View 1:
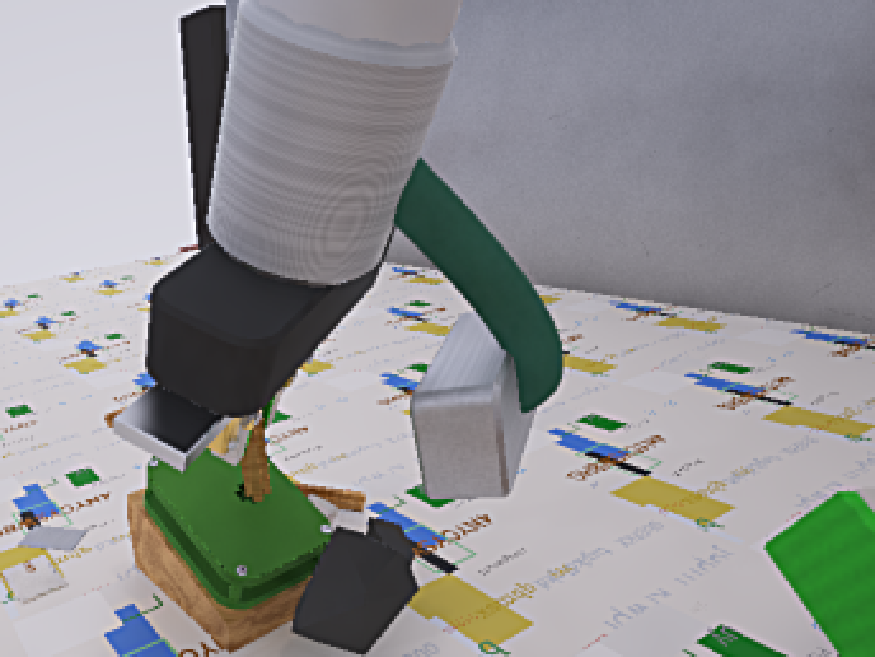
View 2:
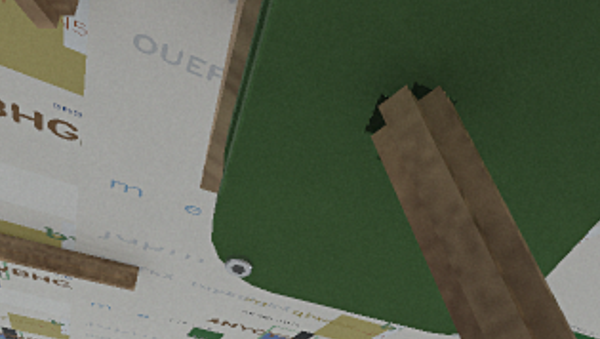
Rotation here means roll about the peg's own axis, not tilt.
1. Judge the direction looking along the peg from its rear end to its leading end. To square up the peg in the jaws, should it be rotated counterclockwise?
No

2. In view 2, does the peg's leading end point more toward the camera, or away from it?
Away

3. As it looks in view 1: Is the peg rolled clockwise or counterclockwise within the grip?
Counterclockwise
